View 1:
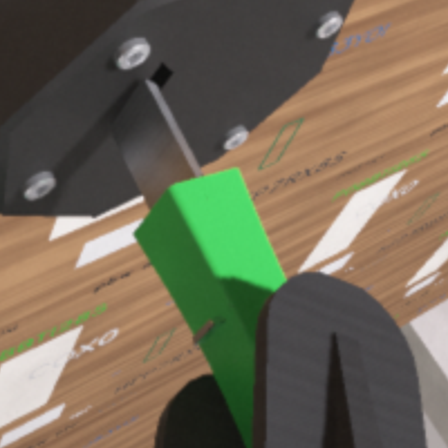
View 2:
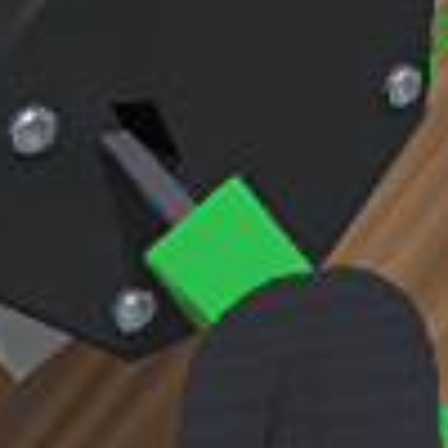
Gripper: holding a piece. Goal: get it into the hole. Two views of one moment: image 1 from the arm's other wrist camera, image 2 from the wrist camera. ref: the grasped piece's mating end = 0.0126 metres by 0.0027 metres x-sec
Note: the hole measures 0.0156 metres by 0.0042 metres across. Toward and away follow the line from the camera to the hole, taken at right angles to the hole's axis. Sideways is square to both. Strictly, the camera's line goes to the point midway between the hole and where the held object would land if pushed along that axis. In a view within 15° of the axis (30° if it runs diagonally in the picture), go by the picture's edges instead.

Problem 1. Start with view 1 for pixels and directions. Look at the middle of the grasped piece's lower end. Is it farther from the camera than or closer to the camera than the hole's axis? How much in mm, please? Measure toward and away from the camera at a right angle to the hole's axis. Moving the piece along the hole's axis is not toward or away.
Closer, 1.9 mm

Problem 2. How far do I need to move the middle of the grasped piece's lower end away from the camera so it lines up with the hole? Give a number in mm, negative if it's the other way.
+1.9

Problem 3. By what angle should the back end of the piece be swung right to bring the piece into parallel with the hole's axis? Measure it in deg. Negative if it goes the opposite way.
+4

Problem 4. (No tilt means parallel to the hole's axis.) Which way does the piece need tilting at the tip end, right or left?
Left

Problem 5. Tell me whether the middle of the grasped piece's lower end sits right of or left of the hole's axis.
Left

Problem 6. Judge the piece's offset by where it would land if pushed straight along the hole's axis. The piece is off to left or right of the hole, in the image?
Left

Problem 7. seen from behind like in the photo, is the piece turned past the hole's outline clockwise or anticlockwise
anticlockwise

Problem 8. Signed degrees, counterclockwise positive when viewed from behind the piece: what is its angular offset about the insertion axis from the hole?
+7
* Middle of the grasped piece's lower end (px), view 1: (134, 101)
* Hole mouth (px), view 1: (147, 95)
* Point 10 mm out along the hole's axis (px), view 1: (182, 152)
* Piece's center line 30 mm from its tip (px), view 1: (232, 293)
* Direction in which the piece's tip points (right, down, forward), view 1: [-0.48, -0.76, 0.45]
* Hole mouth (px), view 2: (152, 142)
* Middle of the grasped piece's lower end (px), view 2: (133, 160)
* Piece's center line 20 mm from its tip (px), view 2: (235, 272)
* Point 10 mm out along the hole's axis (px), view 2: (203, 187)
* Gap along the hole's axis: 0.5 mm
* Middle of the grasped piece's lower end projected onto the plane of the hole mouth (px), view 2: (131, 158)
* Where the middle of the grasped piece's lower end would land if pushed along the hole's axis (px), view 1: (132, 98)

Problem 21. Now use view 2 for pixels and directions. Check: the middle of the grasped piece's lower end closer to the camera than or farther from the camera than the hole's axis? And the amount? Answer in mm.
Closer, 0.7 mm

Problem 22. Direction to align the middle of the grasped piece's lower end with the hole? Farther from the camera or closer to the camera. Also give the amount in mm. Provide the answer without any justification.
Farther, 0.7 mm

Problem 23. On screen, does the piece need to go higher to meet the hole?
Yes

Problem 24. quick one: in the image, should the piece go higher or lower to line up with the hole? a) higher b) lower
a
